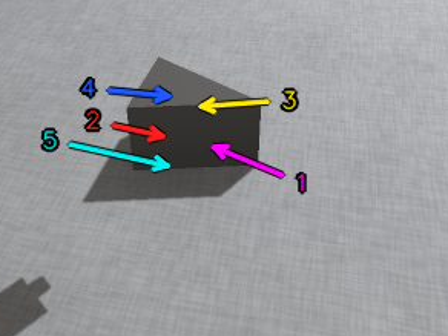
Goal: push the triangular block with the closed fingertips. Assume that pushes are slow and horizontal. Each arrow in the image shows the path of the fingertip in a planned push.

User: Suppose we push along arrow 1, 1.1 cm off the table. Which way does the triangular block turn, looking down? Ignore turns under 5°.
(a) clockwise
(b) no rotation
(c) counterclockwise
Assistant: c
